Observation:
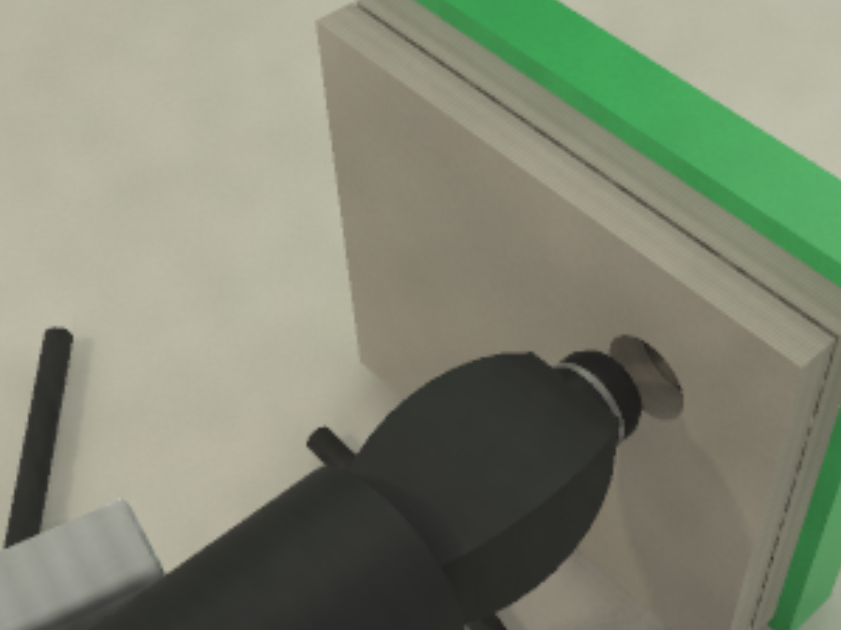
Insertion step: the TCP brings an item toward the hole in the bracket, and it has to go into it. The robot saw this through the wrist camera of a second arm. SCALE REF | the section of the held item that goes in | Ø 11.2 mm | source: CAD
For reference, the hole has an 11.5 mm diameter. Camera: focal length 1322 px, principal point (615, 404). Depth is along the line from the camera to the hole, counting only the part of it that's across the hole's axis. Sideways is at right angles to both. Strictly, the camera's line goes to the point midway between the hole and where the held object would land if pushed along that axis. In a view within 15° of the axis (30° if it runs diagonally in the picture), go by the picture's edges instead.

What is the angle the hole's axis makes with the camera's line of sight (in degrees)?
59.1 deg
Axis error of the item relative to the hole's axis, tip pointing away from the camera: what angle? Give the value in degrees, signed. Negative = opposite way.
+2.5
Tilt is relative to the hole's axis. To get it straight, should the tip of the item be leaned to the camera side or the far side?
Lean it 2.5° to the camera side.
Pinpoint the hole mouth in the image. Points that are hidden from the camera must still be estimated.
(645, 378)
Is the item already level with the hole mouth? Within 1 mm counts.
no
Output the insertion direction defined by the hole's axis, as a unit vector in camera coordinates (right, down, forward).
[0.69, -0.54, 0.49]
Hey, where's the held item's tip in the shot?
(609, 387)
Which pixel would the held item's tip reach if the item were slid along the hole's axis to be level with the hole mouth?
(637, 365)
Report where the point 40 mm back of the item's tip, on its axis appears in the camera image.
(329, 605)
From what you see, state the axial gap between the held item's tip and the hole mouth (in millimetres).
5 mm
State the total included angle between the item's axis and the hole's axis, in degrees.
2.5 deg
